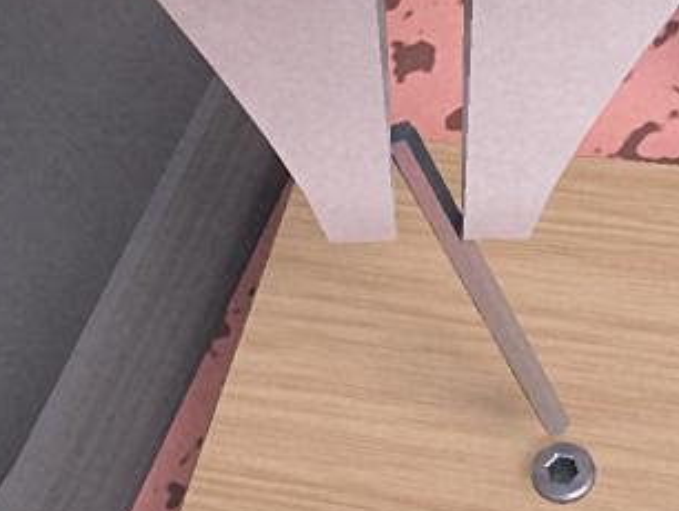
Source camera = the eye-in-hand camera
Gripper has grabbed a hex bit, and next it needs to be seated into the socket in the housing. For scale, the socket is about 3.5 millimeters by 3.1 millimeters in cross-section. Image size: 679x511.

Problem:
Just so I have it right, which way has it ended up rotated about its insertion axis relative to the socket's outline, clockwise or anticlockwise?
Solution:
Anticlockwise

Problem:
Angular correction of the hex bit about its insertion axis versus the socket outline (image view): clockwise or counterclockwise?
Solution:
clockwise

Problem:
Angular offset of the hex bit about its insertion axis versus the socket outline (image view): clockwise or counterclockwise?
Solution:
counterclockwise

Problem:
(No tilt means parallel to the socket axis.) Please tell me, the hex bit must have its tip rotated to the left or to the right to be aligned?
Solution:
To the left.

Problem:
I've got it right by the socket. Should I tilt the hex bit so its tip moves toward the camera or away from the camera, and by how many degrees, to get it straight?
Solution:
Tip away from the camera, 12.4°

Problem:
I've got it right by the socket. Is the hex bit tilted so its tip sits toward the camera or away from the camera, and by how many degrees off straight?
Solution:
Tip toward the camera, 12.4°

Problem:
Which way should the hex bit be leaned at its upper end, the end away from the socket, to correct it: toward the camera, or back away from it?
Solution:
Toward the camera

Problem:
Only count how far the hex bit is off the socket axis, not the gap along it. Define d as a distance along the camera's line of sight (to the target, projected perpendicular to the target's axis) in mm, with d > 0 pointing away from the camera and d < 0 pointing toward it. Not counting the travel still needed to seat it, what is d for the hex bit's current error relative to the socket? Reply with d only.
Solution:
3.4

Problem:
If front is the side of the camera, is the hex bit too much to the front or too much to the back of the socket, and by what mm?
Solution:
Too much to the back, 3.4 mm.

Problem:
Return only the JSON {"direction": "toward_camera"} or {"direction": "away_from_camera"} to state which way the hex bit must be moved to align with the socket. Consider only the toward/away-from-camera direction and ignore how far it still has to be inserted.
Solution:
{"direction": "toward_camera"}
